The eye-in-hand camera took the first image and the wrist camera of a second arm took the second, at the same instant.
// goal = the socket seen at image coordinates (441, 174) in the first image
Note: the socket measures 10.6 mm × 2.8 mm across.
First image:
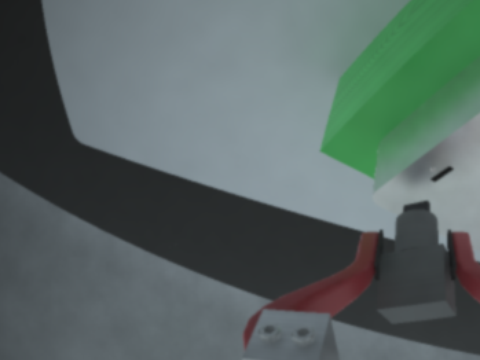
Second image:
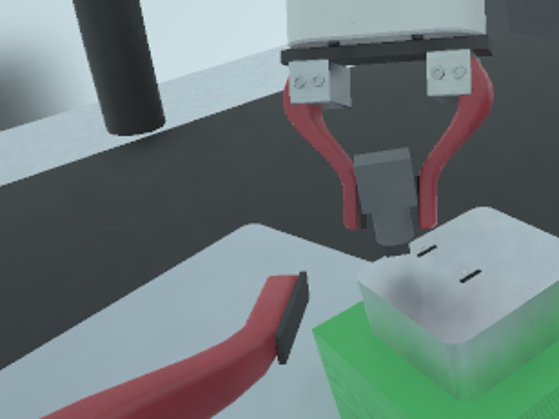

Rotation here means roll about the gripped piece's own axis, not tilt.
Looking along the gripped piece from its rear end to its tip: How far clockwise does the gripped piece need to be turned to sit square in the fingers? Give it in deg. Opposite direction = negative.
19
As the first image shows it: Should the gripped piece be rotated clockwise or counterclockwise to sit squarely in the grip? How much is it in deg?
19 deg clockwise
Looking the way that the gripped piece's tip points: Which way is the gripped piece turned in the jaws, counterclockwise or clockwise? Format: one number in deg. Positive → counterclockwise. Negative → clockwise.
19
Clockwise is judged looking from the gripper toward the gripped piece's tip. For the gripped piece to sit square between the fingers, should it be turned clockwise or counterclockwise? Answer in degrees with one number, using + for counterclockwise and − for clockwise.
-19
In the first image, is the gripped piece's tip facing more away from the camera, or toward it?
Away
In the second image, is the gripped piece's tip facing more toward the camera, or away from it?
Away
